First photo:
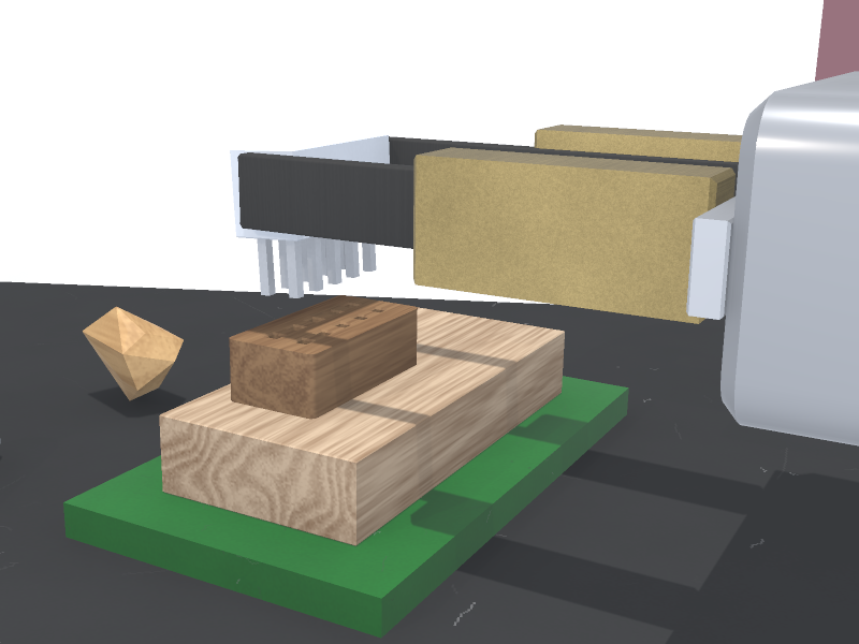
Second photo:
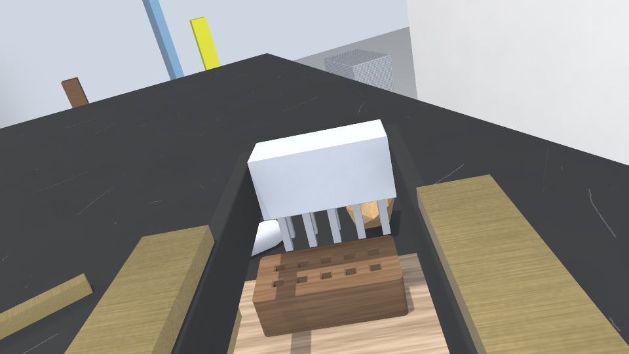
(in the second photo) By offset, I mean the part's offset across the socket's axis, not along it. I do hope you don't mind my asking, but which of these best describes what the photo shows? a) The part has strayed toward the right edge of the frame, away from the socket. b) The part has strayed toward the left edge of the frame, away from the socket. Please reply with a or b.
a

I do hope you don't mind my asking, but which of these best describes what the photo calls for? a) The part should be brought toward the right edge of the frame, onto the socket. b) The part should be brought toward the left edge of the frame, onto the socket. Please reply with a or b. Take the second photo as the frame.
b

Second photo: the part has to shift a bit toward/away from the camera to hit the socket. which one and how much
toward, 5.0 mm

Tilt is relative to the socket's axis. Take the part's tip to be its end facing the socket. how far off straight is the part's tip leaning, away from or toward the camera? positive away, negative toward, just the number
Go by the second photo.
-3.4°

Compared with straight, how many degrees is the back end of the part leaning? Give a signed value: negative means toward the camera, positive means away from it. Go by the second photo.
+3.4°

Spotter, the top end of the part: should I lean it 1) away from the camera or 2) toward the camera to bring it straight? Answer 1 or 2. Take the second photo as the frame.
2
